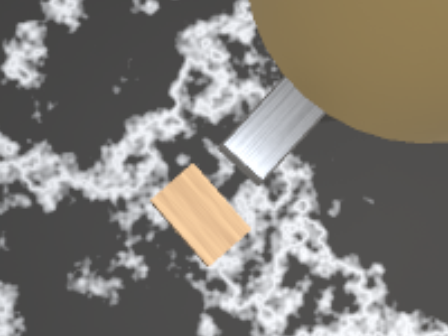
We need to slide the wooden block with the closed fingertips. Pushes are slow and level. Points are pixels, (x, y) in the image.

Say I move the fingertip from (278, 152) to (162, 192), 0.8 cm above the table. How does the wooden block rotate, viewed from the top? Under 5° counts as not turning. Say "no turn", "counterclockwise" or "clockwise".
counterclockwise
